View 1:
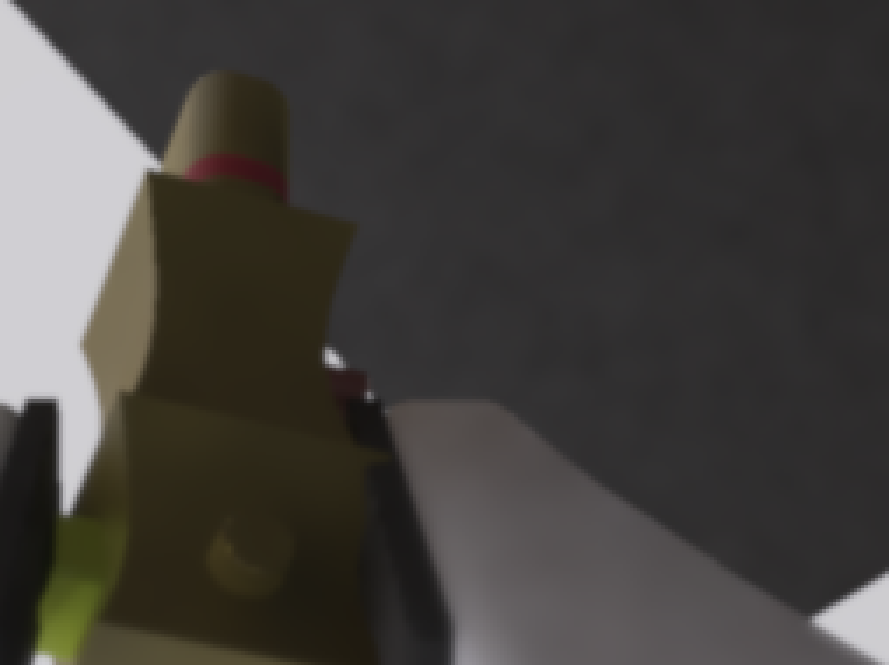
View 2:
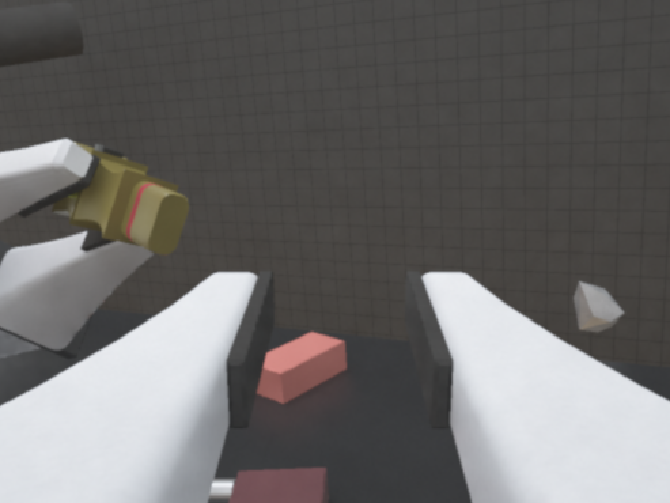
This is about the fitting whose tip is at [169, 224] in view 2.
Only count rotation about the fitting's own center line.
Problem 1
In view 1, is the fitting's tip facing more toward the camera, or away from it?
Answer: away
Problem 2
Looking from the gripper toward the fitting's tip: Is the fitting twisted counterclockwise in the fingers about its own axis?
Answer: no
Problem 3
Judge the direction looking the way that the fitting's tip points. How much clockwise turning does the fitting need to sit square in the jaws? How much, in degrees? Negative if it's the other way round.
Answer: -17.4
